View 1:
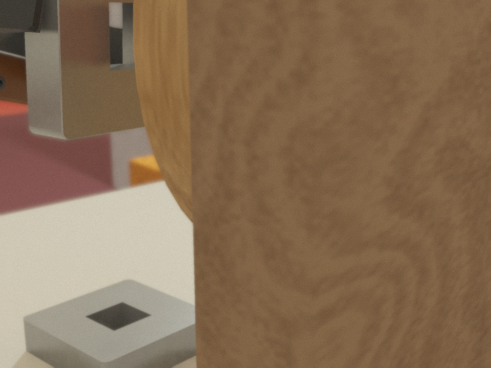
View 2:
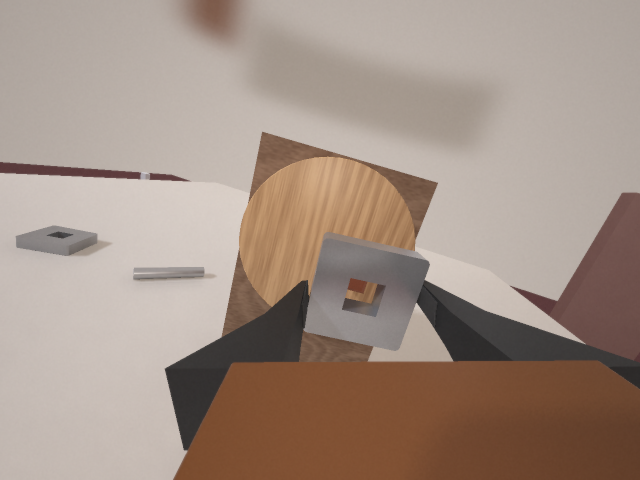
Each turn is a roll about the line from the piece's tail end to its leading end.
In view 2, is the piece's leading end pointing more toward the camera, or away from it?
Away

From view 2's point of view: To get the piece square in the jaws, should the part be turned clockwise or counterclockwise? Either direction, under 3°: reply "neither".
Counterclockwise

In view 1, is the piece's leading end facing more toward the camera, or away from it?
Toward
